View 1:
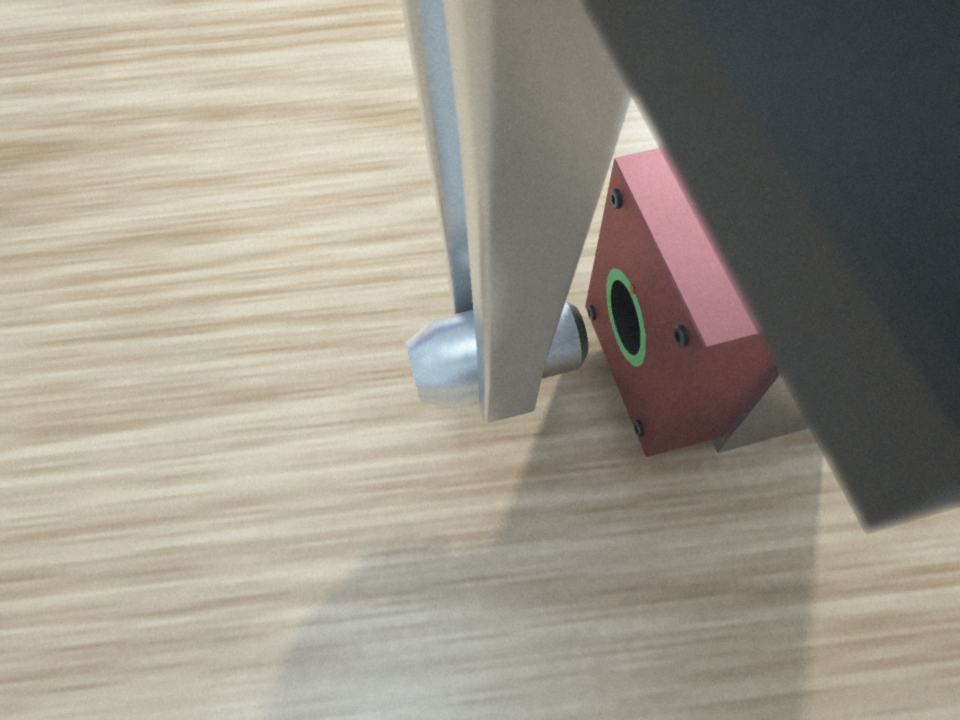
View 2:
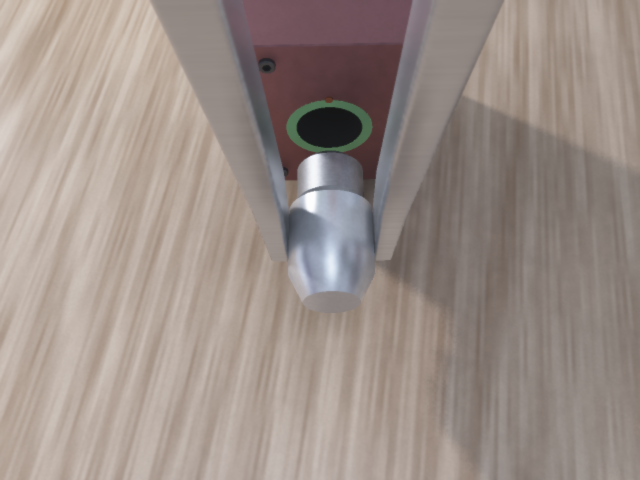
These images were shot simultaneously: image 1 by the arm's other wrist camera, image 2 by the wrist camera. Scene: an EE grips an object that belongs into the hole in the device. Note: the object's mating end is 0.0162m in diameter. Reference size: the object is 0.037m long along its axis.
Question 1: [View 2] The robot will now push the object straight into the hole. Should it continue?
Not yet. Move the object 0.8 mm nearer to the camera. Then push it straight in.

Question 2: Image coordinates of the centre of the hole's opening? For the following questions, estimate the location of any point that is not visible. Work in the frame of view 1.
(625, 317)

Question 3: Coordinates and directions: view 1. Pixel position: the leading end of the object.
(579, 331)

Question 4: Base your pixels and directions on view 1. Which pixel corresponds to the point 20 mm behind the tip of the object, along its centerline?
(491, 352)

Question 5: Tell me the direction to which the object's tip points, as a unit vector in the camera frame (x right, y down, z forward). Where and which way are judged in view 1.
[0.97, -0.24, 0.10]

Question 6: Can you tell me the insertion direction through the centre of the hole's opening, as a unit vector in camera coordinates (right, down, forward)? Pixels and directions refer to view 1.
[0.97, -0.24, 0.09]

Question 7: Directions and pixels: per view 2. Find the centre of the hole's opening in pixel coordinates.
(329, 128)

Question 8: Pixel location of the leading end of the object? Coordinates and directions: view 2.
(330, 163)

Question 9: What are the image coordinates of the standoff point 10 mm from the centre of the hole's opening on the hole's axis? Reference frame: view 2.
(329, 160)

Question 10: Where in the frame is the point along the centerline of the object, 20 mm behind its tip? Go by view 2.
(330, 234)

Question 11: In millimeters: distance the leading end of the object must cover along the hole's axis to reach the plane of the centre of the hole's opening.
10.4 mm

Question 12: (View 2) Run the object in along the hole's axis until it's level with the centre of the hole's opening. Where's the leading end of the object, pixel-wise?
(329, 130)

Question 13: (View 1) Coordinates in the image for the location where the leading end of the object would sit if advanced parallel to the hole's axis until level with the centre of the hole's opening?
(624, 319)
